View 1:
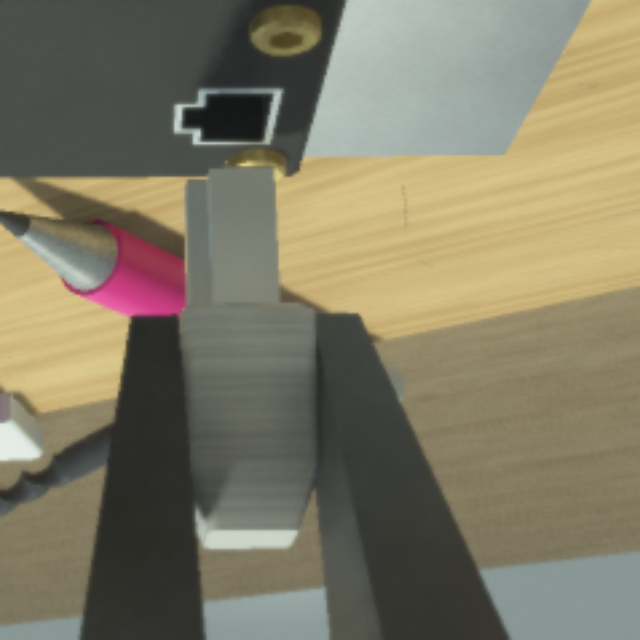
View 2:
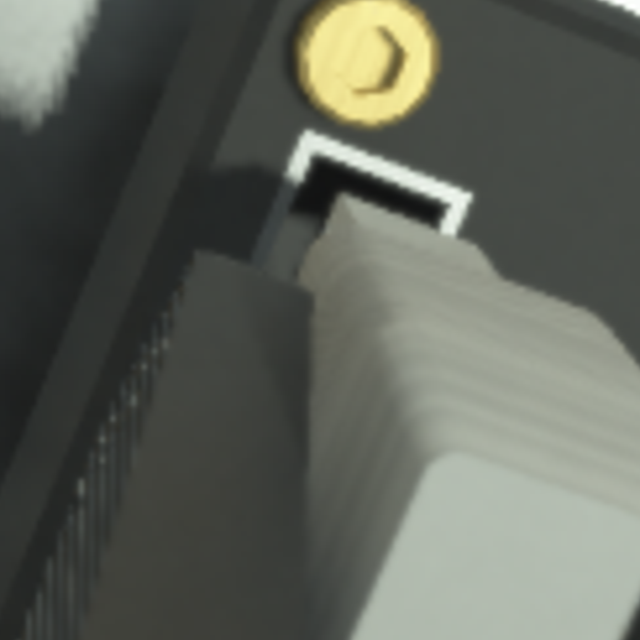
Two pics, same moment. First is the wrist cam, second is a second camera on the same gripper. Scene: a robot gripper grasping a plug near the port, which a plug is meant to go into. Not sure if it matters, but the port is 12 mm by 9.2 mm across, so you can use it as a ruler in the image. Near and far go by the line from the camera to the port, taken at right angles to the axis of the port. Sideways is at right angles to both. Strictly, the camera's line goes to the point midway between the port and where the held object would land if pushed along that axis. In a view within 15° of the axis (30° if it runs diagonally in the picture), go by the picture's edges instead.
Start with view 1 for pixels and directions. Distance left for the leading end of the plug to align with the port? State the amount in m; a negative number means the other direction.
-0.0001
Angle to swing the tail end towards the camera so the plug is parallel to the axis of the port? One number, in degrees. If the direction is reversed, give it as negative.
0
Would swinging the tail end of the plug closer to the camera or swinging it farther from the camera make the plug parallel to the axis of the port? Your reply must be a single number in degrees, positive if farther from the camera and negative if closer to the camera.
0
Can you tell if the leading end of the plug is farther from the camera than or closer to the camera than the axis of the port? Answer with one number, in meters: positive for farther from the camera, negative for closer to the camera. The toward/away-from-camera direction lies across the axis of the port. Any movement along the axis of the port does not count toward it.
0.0000
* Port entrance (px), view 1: x=235, y=117
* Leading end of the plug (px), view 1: x=237, y=188
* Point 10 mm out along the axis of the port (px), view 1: x=238, y=205
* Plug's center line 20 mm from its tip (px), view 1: x=243, y=371
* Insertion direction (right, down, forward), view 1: [-0.01, -0.95, 0.31]
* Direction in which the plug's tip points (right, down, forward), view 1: [0.00, -0.95, 0.31]
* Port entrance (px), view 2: x=333, y=292
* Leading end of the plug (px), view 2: x=357, y=335
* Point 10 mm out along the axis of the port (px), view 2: x=361, y=346
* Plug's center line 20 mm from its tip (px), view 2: x=424, y=464
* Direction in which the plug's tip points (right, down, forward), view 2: [-0.21, -0.25, 0.94]
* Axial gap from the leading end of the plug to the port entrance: 0.0080 m
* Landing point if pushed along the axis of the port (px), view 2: x=335, y=292
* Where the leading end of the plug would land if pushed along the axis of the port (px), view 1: x=234, y=118
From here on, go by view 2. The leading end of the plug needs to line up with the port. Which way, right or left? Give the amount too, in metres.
0.0001 m left
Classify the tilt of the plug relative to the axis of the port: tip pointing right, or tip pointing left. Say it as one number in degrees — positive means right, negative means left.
0
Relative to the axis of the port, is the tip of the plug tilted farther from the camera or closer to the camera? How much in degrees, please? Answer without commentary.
0 degrees
